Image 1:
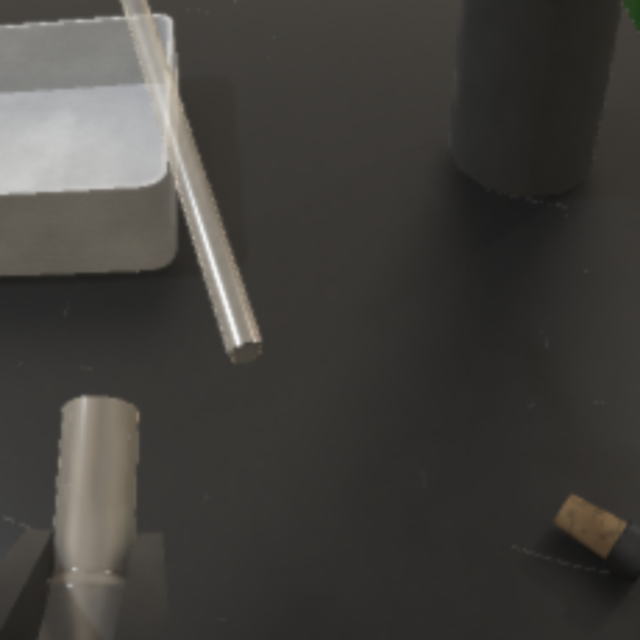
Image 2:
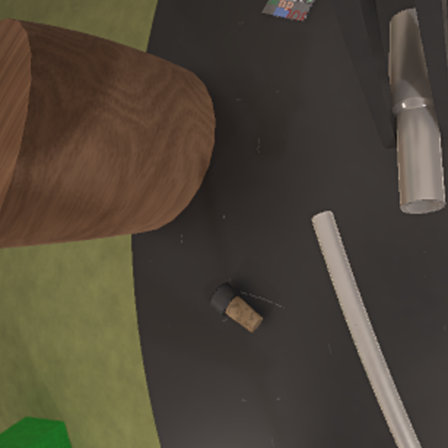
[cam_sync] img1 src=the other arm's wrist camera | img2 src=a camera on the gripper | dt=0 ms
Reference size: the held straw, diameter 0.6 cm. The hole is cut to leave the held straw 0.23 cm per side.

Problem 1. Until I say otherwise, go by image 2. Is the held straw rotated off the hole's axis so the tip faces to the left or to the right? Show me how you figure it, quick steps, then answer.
Tip at (321, 215)
50 mm back along its center line: (383, 386)
If it were straight, that would be at (339, 399)
The difference has a component of 45.0 px to the right
At about 3.65 px/mm, that's 45.0 / 3.65 = 12.3 mm
Its back end leans asin(12.3 / 50) = 14° that way, so its tip points to the left
Answer: left
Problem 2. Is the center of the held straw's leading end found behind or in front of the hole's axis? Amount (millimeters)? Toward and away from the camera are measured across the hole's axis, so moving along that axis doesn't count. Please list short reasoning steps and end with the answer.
Image 2: tip at (321, 215), hole at (423, 206)
Image 1: tip at (246, 352), hole at (100, 411)
Let g be the gap along the axis, d the offset away from image 2's camera, and s the offset to the right in image 2
s ≈ -29.3 mm
In image 2 it looks -1.3 mm out along the axis: 0.95 g + 0.31 d + 0.03 s = -1.3
In image 1 it looks 10.9 mm out along the axis: 0.92 g - 0.36 d - 0.15 s = 10.9
Solving: g = 3.0 mm, d = -10.5 mm
Answer: 10.5 mm in front
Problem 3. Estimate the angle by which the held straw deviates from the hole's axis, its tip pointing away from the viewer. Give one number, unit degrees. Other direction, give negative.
-3
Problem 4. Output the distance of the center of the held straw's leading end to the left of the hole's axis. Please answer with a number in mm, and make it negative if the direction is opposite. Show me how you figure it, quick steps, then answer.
Tip at (321, 215), hole at (423, 206)
Gap along the axis ≈ 3.0 mm
Pushed straight in, it lands at (321, 205)
Its miss has a component of 101.6 px to the left
Scale that way ≈ 3.46 px/mm
Offset = 101.6 / 3.46 = 29.4 mm
Answer: 29.4
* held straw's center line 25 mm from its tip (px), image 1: (210, 240)
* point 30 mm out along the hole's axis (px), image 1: (109, 271)
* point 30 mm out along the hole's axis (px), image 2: (432, 304)
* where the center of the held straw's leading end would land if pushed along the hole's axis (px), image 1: (246, 368)
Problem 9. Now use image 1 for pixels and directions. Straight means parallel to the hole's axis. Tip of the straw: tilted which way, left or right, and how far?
13° to the right
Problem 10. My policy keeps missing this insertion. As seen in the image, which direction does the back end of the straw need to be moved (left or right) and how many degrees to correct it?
Right, 13 degrees
